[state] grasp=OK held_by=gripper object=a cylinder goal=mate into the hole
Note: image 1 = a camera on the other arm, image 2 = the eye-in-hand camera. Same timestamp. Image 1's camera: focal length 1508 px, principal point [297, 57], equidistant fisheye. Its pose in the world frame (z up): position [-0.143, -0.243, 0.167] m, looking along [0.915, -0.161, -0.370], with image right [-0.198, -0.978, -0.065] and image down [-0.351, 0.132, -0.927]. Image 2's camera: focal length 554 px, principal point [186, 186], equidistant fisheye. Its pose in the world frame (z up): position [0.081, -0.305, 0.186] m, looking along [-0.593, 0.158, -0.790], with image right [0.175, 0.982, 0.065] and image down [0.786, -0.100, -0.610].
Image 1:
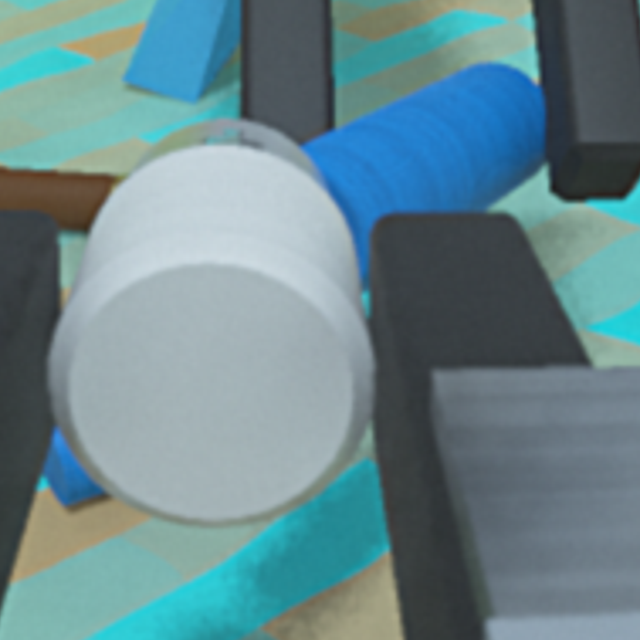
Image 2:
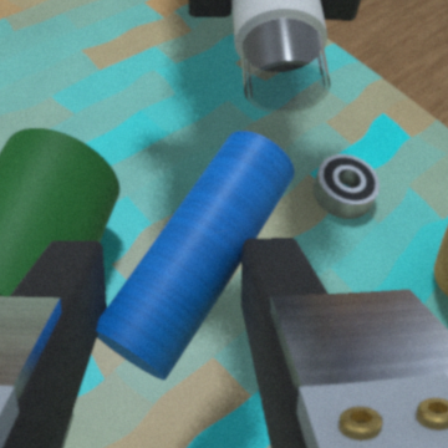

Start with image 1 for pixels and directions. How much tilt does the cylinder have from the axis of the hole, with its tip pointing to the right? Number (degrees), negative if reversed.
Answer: -32
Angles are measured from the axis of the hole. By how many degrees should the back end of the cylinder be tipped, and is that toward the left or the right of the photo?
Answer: 32°, toward the left.
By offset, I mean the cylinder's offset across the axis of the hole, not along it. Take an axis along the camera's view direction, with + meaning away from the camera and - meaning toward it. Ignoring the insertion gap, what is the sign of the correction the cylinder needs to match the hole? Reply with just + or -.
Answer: -
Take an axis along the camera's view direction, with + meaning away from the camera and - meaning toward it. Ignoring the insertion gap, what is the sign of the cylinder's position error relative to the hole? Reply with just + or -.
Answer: +
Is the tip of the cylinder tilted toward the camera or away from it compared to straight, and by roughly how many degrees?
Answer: Away from the camera, 2°
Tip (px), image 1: [293, 241]
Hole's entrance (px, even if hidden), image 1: [225, 223]
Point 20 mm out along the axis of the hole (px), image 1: [230, 168]
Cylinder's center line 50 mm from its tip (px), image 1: [480, 134]
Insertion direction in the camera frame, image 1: [0.02, 0.20, -0.98]
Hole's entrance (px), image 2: [287, 88]
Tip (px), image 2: [260, 158]
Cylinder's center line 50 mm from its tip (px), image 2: [142, 334]
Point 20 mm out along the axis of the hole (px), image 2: [295, 159]
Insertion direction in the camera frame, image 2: [0.00, -0.89, 0.47]
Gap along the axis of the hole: 15.7 mm
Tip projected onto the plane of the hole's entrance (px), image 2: [256, 105]
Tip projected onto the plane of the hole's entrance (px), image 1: [295, 291]
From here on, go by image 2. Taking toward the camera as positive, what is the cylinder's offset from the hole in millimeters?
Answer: -5.8 mm
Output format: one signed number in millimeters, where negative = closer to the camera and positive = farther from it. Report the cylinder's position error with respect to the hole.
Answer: 5.8
